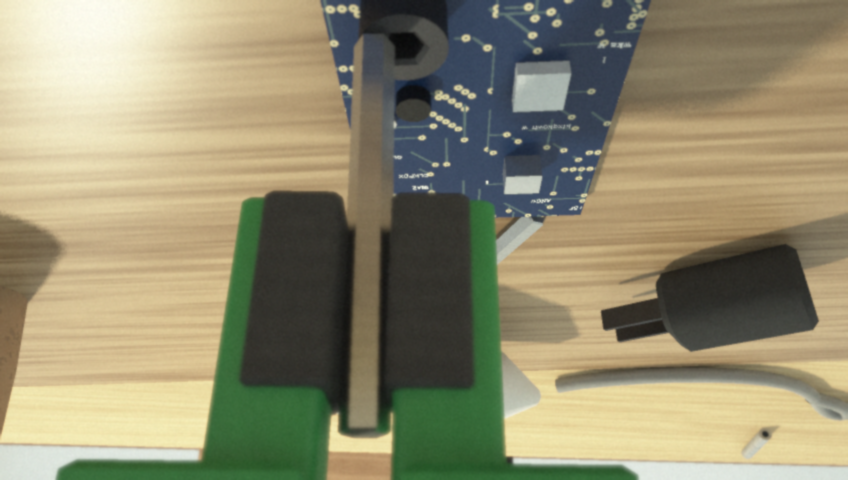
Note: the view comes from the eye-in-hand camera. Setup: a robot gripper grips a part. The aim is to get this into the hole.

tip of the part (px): (374, 44)
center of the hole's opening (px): (403, 49)
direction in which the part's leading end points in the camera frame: [-0.01, -0.90, 0.44]
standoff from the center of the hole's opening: 0.2 mm
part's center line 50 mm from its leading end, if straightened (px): (364, 393)
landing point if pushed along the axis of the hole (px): (374, 43)
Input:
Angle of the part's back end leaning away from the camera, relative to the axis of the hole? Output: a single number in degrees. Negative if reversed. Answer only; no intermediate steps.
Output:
2
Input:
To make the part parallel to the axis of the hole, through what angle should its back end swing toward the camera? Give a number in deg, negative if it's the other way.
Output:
2
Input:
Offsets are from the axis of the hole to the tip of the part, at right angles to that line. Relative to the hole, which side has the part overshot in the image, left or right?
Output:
Left
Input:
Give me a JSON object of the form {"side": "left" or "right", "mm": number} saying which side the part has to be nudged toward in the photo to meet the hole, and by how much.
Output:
{"side": "right", "mm": 4.1}
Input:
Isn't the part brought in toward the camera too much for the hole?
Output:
Yes
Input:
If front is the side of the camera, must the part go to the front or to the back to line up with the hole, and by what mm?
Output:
To the back, 1.0 mm.
